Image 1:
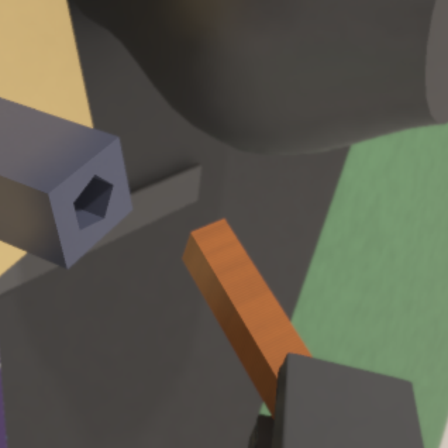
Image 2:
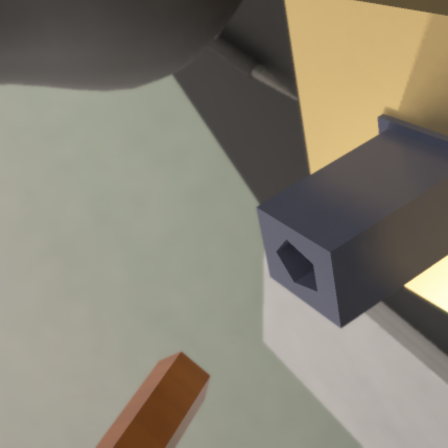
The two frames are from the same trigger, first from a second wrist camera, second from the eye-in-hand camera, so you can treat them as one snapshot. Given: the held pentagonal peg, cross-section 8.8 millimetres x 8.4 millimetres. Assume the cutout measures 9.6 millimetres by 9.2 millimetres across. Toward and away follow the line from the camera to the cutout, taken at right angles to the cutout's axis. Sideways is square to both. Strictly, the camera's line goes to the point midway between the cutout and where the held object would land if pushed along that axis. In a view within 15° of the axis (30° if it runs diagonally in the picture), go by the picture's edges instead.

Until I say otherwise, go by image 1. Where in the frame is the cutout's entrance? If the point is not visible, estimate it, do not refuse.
(93, 202)
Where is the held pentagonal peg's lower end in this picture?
(208, 241)
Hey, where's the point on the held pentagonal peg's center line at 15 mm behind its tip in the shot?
(254, 316)
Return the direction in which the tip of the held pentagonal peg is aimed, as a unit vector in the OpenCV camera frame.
[-0.53, -0.58, 0.62]
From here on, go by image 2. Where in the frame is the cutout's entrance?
(297, 265)
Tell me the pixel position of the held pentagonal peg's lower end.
(185, 375)
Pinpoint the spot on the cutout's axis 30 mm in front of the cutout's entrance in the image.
(148, 360)
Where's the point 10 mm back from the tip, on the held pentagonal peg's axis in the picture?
(155, 420)
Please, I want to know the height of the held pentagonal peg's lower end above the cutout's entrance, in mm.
26 mm
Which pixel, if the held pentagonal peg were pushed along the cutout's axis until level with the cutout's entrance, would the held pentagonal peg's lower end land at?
(312, 292)
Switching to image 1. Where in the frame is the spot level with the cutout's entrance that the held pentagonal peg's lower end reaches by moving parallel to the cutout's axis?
(78, 192)
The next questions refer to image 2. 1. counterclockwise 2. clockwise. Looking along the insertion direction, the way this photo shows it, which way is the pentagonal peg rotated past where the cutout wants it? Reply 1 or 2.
2
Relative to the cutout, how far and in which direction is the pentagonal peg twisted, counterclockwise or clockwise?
It's twisted 15° clockwise.
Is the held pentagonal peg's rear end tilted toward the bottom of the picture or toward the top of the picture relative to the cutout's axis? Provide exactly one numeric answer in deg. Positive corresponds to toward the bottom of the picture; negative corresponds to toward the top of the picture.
16
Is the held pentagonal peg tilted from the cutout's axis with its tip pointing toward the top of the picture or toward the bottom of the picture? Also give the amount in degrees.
Up, 16 degrees
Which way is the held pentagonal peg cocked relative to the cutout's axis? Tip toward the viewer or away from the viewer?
Away
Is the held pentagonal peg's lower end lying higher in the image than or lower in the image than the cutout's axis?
Lower
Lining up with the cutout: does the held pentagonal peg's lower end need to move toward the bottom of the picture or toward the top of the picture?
Up
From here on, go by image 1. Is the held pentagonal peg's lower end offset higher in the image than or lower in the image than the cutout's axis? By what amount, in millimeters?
Higher, 1 mm
